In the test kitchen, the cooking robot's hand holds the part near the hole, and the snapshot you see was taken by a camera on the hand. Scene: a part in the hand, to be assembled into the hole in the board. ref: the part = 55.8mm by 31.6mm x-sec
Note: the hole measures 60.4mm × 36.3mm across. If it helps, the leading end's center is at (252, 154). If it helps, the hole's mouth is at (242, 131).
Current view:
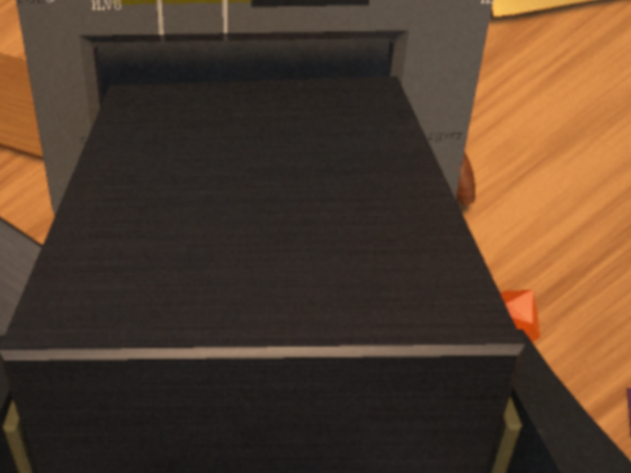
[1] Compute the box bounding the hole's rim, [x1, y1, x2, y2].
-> [90, 40, 397, 209]
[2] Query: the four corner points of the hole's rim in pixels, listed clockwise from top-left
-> (90, 45), (397, 40), (376, 207), (110, 209)
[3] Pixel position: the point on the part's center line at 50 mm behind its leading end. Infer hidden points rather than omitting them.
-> (255, 297)
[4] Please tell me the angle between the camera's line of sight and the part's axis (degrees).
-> 25.3 deg
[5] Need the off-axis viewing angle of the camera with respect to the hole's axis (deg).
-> 21.6 deg
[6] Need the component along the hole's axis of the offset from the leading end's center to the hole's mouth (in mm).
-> 5 mm
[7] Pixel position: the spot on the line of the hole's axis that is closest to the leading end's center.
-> (242, 141)
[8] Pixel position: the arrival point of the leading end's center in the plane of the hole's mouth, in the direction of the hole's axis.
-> (252, 144)
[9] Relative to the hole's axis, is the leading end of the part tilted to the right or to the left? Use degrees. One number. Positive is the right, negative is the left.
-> 0.7
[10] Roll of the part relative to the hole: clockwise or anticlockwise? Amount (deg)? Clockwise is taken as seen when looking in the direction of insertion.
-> anticlockwise, 1.2 deg
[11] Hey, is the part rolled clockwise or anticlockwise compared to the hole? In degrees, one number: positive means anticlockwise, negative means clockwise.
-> 1.2
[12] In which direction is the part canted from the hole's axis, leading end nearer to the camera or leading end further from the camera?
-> nearer
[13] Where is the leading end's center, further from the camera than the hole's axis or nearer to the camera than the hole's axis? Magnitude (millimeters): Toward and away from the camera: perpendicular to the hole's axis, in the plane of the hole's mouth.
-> further, 3 mm
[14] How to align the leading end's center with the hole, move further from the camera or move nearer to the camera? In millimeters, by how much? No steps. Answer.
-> nearer, 3 mm
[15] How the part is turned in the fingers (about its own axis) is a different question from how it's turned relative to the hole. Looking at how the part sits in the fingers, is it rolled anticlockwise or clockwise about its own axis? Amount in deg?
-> 0.0 deg
